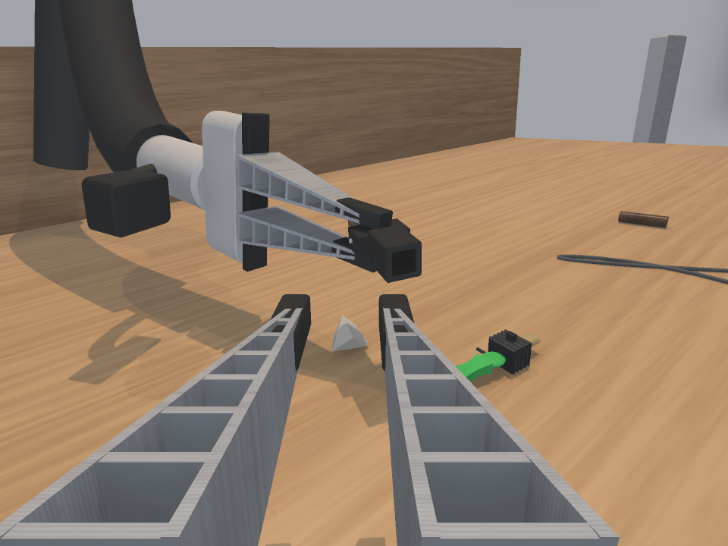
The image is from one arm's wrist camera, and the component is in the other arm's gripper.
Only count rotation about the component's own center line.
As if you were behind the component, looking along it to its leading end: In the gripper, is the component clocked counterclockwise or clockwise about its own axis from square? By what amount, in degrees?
10 deg clockwise

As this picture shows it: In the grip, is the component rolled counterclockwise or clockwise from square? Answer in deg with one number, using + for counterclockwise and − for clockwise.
10

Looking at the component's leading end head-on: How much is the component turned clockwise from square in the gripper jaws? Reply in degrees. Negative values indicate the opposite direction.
-10
